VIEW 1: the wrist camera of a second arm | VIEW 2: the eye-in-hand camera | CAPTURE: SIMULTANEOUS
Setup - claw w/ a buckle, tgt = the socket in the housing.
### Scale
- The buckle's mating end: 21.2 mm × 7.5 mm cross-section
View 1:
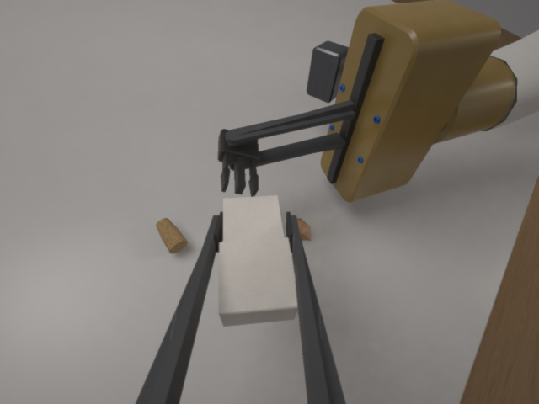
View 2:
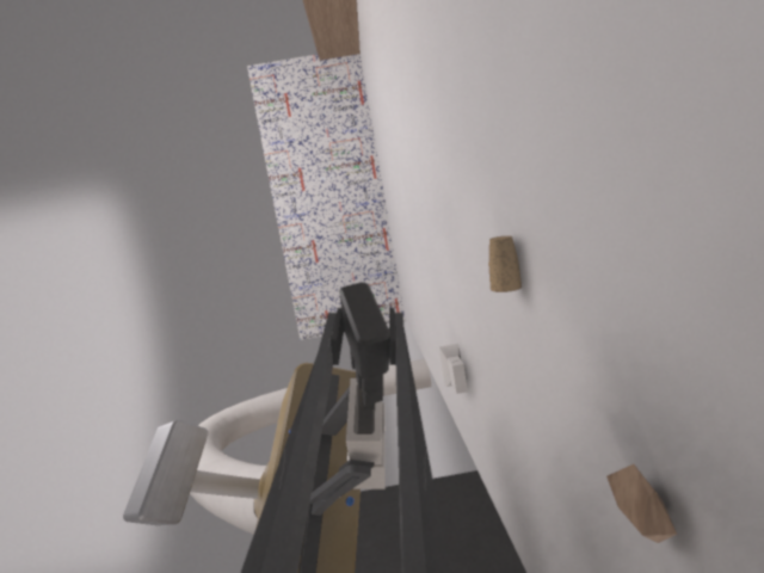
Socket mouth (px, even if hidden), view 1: (250, 205)
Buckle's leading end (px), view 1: (240, 190)
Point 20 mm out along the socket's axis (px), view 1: (248, 177)
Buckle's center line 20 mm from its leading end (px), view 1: (239, 165)
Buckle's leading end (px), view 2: (366, 382)
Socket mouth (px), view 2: (364, 407)
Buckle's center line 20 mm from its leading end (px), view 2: (365, 355)
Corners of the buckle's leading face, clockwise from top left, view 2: (351, 365), (368, 360), (383, 400), (365, 406)
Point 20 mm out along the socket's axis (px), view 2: (362, 383)
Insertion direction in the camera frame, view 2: [0.01, 0.70, 0.72]
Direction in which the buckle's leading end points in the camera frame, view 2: [-0.01, 0.69, 0.72]
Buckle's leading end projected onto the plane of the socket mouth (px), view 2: (367, 396)
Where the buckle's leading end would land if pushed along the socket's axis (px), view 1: (241, 206)
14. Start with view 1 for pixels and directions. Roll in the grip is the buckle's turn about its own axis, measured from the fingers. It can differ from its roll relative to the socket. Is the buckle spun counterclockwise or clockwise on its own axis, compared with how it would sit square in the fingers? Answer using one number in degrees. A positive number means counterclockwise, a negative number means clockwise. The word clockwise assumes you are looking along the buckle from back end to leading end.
20
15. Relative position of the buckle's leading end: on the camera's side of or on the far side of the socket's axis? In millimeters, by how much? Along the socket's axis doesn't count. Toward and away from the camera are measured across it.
1.0 mm to the far side
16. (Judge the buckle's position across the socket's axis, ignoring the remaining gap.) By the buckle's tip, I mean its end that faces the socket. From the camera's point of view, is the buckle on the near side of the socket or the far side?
The far side.
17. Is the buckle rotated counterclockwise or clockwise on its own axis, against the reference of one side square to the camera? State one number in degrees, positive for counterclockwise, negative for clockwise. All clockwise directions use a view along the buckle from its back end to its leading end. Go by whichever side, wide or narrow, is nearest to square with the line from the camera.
19
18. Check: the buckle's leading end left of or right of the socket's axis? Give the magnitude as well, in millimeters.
5.1 mm left
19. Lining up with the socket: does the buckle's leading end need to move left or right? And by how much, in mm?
5.1 mm right
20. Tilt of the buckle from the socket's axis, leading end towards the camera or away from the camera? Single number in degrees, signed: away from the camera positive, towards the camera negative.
-1
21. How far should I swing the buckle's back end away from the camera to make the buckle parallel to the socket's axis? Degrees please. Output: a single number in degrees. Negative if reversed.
-1
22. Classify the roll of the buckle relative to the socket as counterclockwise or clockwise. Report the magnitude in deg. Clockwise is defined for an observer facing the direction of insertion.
20° counterclockwise
